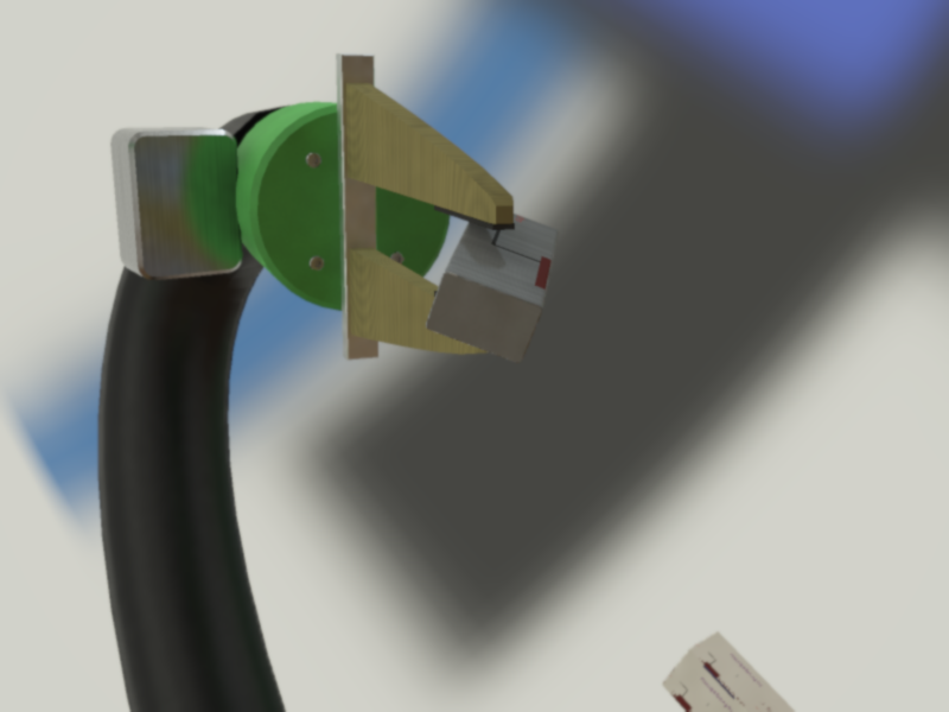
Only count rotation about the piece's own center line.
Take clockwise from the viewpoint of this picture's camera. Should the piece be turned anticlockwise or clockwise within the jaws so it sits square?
Anticlockwise
